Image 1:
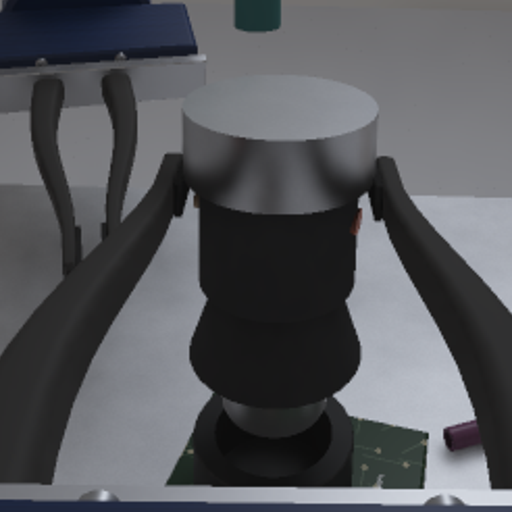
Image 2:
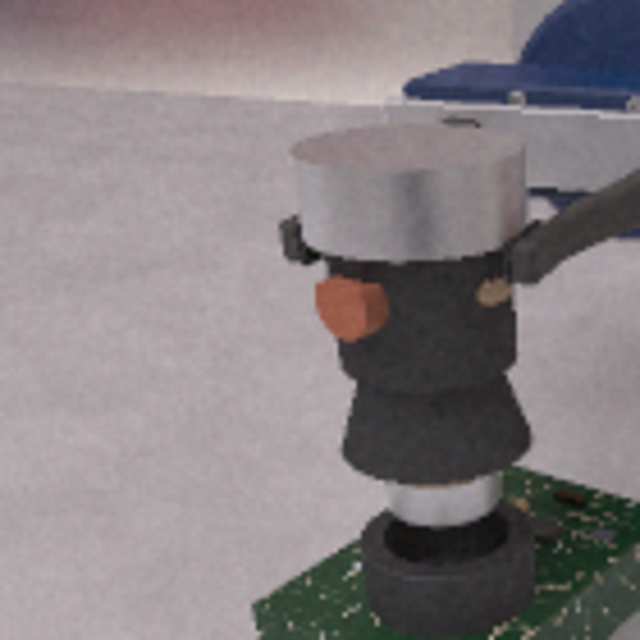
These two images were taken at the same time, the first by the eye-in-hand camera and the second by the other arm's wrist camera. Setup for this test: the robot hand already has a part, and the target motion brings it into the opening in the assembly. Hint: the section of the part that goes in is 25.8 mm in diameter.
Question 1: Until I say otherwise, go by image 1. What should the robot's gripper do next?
It's lined up and straight, so push it straight in.

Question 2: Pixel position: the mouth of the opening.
(273,429)

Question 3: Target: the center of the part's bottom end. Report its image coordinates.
(274,399)

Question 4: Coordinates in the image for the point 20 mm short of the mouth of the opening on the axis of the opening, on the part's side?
(275,359)

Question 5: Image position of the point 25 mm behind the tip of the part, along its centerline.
(276,310)

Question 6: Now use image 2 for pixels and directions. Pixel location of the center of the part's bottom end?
(444,500)

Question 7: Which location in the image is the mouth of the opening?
(447,532)

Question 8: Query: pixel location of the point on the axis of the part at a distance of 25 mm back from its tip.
(434,399)

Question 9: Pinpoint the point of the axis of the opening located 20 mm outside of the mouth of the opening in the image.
(439,455)

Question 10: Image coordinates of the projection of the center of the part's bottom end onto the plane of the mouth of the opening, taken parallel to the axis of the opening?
(447,532)

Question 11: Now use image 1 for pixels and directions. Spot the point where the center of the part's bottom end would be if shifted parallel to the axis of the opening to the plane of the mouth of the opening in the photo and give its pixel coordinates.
(273,429)
